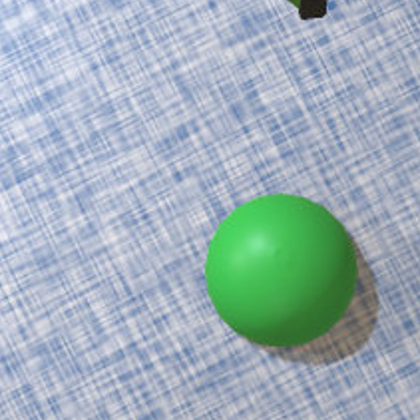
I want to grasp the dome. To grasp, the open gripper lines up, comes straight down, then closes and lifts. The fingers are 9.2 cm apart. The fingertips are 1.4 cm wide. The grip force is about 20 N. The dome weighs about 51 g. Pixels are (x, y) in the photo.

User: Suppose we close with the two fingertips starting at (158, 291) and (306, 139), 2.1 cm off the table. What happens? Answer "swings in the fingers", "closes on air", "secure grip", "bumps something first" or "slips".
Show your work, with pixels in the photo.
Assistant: Way in: clear.
The fingers overlap it by 0.5 cm from their tips.
They meet a corner or a slope.
That's too steep for friction to hold.
Answer: slips
